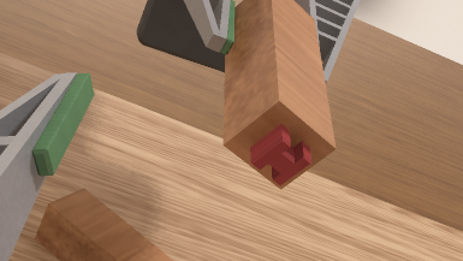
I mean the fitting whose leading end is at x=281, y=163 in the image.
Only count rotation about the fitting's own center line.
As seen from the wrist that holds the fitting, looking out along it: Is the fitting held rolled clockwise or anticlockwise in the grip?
anticlockwise
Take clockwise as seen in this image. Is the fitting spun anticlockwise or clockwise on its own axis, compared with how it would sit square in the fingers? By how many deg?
clockwise, 19.5 degrees
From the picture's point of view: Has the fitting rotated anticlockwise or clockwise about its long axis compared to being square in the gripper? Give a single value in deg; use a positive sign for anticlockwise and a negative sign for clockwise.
-19.5
